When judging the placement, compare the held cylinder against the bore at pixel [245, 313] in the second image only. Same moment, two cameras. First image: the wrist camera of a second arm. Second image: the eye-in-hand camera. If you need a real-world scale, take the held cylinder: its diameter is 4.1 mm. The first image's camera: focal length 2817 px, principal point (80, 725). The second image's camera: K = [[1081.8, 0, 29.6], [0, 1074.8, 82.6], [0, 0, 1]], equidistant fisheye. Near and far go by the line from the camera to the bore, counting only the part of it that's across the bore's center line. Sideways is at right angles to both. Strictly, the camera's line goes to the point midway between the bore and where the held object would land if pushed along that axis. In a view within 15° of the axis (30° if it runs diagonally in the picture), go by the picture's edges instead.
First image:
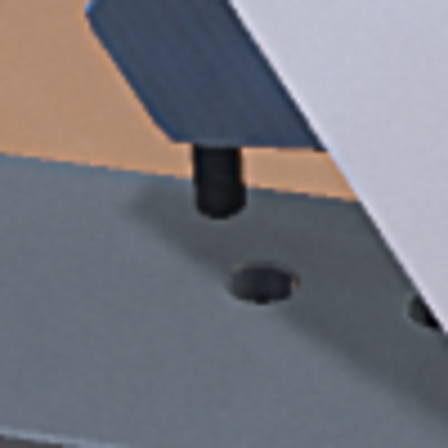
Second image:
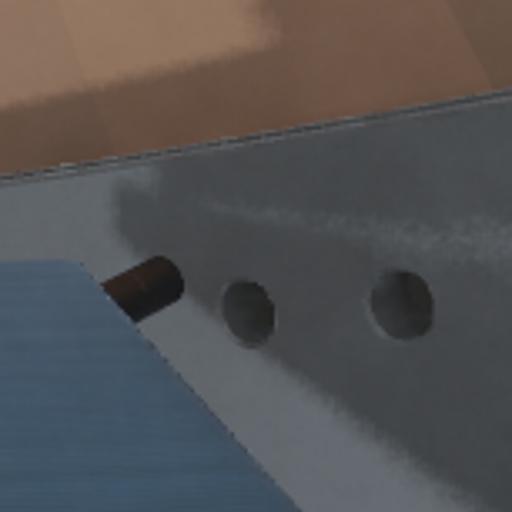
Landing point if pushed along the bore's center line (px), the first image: (220, 245)
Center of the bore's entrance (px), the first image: (261, 281)

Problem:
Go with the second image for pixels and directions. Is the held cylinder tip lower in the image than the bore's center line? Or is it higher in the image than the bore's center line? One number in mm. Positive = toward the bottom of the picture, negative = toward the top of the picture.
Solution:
-5

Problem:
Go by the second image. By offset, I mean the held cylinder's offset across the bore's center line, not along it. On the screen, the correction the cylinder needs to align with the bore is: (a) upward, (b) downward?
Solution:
(b) downward
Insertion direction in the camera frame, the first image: [0.01, 0.72, 0.69]

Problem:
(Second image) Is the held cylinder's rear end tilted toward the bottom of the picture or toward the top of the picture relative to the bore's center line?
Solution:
Down

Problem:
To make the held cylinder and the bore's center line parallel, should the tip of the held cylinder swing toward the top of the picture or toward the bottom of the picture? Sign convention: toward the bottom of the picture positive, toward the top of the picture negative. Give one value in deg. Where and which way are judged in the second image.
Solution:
6
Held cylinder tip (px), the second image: (167, 278)
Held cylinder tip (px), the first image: (221, 205)
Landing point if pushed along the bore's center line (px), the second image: (197, 267)

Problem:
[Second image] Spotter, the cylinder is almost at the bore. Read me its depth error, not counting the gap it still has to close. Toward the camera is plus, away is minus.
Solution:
-3 mm

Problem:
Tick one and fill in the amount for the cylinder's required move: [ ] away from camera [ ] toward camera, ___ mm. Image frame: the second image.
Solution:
Toward camera, 3 mm
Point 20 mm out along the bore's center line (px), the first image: (269, 61)

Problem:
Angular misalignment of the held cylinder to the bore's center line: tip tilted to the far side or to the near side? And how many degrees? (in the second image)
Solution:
Near side, 5 degrees
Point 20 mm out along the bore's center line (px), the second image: (71, 386)
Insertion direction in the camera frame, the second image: [0.74, -0.11, 0.66]
